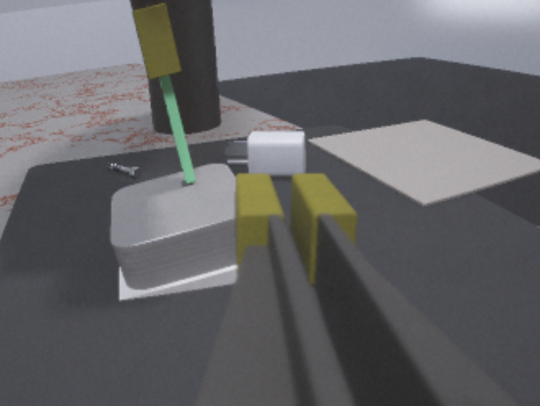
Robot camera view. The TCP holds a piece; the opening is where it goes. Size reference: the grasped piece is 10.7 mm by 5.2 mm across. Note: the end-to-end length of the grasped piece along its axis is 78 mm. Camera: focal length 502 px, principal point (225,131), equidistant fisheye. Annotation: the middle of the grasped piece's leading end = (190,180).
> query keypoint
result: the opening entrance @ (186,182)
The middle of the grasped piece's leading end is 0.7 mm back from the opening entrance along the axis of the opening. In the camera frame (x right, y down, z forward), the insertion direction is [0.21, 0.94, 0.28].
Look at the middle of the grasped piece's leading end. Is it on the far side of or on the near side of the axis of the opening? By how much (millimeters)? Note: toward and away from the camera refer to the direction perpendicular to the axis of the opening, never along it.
Hard to tell from this view: probably between 4.0 mm to the near side and 7.0 mm to the far side. I'd look again from closer, or from another side.
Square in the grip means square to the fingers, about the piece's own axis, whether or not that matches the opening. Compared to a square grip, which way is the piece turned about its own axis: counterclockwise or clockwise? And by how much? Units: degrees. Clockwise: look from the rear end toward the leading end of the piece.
Can't tell exactly from this view: probably between 5° clockwise and 34° counterclockwise. I'd look again from closer, or from another side.
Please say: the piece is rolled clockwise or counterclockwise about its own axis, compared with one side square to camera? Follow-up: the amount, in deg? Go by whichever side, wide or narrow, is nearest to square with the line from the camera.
Can't tell exactly from this view: probably between 27° clockwise and 12° counterclockwise. I'd look again from closer, or from another side.
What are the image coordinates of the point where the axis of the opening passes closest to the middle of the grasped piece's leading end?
(186,181)
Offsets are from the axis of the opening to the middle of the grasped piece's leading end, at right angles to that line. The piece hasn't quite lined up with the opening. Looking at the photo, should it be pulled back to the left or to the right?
It should be pulled back to the left.
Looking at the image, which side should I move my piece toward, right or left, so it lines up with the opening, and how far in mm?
Left, 2.4 mm
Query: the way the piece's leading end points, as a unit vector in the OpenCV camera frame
[0.23, 0.96, 0.17]
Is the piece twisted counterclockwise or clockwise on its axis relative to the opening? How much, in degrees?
Unclear from this view: probably between 4° clockwise and 35° counterclockwise. A closer look or another angle would help.
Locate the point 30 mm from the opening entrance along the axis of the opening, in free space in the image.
(173,130)
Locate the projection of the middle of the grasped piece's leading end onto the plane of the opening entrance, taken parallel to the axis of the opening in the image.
(190,181)
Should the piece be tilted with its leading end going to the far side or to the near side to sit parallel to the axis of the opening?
far side
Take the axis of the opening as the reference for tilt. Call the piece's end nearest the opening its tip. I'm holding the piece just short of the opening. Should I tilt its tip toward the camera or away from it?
Away from the camera.
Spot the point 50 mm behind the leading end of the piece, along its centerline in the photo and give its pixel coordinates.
(167,91)
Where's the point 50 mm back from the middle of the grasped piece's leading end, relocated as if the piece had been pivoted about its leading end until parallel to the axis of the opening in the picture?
(168,92)
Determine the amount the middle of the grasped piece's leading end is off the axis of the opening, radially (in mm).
2.4 mm
